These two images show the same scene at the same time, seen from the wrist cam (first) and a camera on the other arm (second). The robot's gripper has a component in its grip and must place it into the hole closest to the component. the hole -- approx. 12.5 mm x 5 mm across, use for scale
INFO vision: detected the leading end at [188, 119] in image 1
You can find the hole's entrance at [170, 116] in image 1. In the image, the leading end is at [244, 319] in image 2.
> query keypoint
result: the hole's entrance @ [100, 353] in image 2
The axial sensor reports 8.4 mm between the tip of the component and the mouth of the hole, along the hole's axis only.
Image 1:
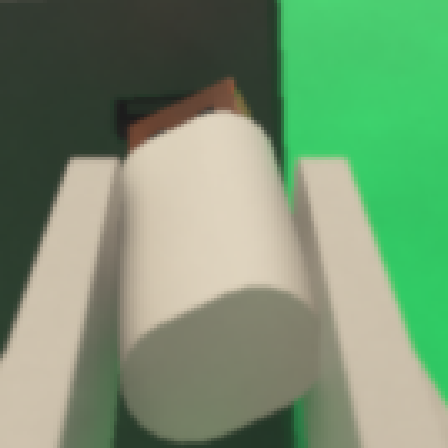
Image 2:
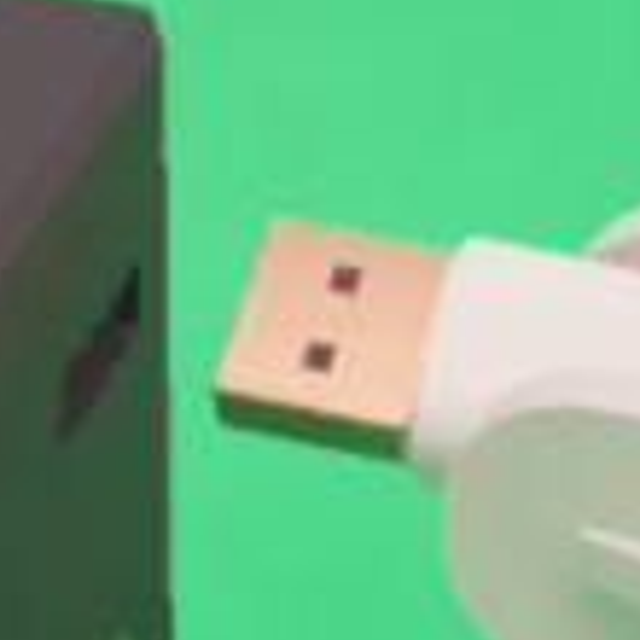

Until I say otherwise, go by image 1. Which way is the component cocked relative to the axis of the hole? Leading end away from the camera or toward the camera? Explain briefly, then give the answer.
Leading end at [188, 119]
30 mm back along its center line: [211, 277]
If it were straight, that would be at [201, 267]
The difference has a component of 10.7 px away from the camera
At about 11.6 px/mm, that's 10.7 / 11.6 = 0.9 mm
Its rear end leans asin(0.9 / 30) = 2° that way, so its leading end points toward the camera
=> toward
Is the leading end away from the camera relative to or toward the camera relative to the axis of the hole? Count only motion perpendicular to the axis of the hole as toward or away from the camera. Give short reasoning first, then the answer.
Image 1: leading end at [188, 119], hole at [170, 116]
Image 2: leading end at [244, 319], hole at [100, 353]
Let g be the gap along the axis, d the offset away from image 1's camera, and s the offset to the right in image 1
s ≈ 1.9 mm
In image 1 it looks 0.4 mm out along the axis: 0.38 g + 0.92 d - 0.02 s = 0.4
In image 2 it looks 7.9 mm out along the axis: 0.95 g + 0.19 d + 0.24 s = 7.9
Solving: g = 8.4 mm, d = -3.0 mm
=> toward
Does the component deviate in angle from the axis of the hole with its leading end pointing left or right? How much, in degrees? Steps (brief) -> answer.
Leading end at [188, 119]
30 mm back along its center line: [211, 277]
If it were straight, that would be at [201, 267]
The difference has a component of 8.6 px right
At about 12.76 px/mm, that's 8.6 / 12.76 = 0.7 mm
Its rear end leans asin(0.7 / 30) = 1° that way, so its leading end points left
=> left, 1°
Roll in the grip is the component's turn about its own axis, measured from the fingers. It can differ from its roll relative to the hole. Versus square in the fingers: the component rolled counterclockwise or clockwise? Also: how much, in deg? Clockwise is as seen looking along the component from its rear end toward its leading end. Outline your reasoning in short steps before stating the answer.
Across its leading end, its midline runs from [137, 144] to [240, 94]
Square in the fingers, that would run from [130, 121] to [245, 117]
So it's rolled about 26° counterclockwise
=> counterclockwise, 26°
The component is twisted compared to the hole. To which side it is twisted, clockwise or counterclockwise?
Counterclockwise
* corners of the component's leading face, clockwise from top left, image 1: [127, 126], [230, 76], [249, 111], [146, 161]
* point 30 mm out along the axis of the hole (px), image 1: [177, 250]
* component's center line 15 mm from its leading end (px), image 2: [488, 371]
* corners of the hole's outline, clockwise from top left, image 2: [138, 260], [139, 329], [62, 449], [60, 378]
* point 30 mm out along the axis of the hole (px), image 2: [586, 451]
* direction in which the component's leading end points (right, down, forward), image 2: [-0.96, -0.14, 0.25]
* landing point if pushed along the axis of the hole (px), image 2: [111, 293]
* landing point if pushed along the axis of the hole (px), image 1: [185, 89]
